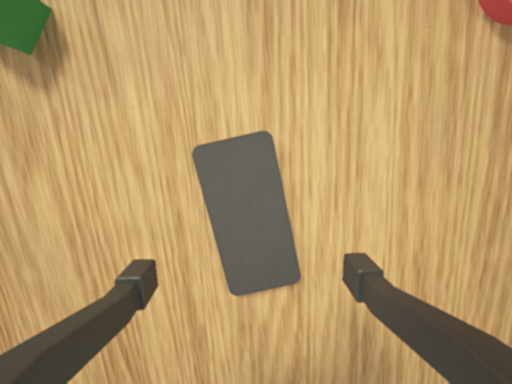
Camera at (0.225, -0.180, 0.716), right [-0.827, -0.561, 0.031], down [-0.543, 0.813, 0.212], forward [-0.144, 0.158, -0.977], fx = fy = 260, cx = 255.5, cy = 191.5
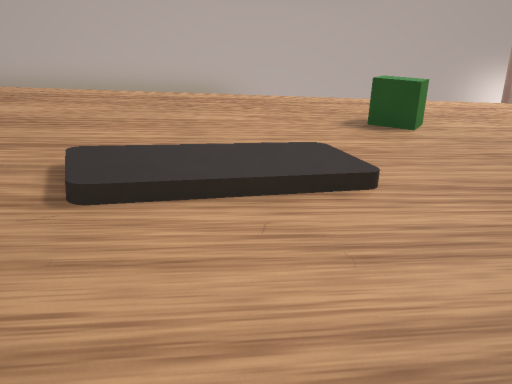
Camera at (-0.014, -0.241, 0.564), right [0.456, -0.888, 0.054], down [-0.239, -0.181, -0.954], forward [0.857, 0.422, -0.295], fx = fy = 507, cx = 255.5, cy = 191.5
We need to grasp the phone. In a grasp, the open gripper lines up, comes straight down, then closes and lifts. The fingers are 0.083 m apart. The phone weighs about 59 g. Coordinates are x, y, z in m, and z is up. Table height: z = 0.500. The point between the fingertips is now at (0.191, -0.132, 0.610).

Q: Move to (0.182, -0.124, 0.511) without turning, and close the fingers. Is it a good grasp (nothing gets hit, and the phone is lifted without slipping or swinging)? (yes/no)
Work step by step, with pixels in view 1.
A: Open fingertips: (203, 223) and (303, 221)
Their height above the table: 0.011 m
Way in: clear.
Between the pads: nothing. They close 0.003 m short of it.
Answer: no
